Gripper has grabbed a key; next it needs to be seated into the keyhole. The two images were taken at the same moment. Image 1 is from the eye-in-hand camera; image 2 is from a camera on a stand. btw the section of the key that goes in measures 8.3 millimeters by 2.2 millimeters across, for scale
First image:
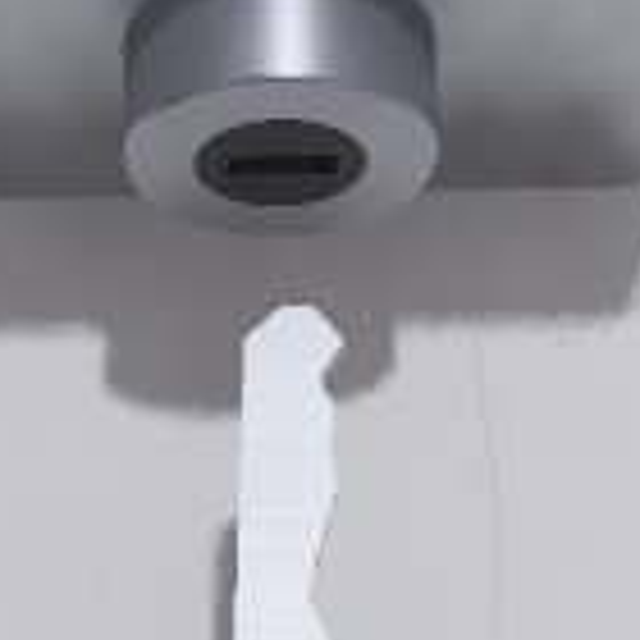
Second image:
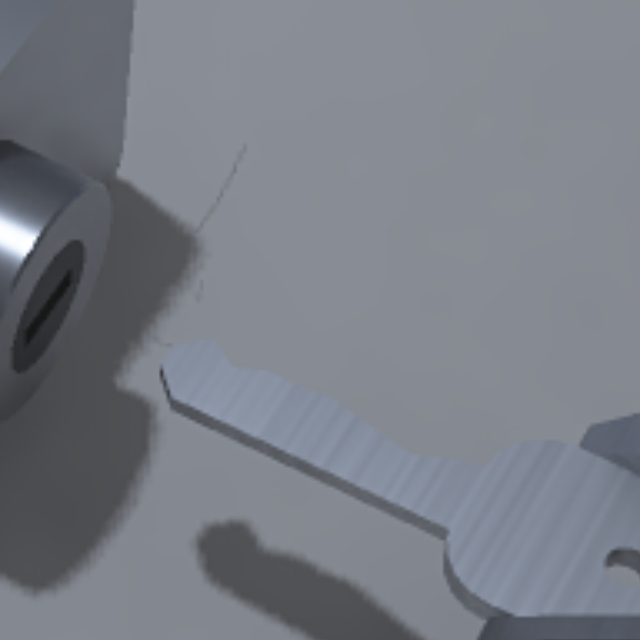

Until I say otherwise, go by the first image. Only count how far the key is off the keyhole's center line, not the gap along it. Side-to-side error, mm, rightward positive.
1 mm
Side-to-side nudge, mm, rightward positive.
-1 mm
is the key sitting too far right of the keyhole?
yes
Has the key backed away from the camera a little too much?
Yes
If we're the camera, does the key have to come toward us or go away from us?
toward us
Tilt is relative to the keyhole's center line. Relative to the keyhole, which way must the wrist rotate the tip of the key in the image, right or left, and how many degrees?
Left, 2 degrees
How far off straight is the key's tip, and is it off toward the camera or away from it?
4°, away from the camera
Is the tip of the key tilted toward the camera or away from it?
away
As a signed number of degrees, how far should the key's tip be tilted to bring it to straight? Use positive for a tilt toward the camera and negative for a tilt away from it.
+4°
